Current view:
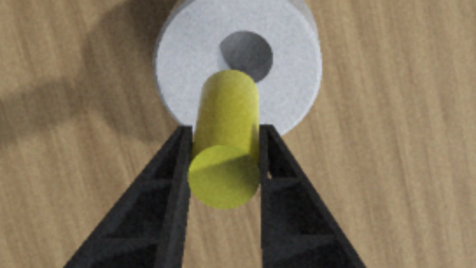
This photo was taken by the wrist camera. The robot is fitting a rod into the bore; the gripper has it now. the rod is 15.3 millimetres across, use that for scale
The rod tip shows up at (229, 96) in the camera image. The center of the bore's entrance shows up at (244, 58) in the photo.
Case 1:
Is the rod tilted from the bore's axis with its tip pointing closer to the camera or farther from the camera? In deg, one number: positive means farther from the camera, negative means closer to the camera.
-3.4

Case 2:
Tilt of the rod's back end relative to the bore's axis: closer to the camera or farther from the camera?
farther

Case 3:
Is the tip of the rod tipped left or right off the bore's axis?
left

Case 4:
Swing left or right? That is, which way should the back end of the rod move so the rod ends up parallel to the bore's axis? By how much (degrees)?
left, 2.9°

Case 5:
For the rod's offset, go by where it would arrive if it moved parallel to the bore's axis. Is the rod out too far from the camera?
Yes

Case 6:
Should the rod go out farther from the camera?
No

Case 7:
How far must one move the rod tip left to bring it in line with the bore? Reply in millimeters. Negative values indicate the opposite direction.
-2

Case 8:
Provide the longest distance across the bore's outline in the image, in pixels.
57 px

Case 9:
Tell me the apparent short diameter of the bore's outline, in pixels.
54 px

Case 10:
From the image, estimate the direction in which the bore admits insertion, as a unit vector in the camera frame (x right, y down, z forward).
[0.03, -0.24, 0.97]

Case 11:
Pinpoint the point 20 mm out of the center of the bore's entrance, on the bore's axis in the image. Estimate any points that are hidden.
(240, 80)

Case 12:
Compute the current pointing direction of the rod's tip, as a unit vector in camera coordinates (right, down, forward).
[-0.01, -0.31, 0.95]

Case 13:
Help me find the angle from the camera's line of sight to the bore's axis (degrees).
17.0°

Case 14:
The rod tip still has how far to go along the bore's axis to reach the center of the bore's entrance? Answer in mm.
25 mm

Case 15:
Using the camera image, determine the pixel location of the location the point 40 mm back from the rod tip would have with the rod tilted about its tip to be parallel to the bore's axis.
(217, 159)

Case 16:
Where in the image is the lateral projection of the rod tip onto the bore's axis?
(239, 85)

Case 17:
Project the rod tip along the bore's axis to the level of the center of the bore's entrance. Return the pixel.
(235, 68)

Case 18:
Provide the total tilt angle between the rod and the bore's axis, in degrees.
4.5°
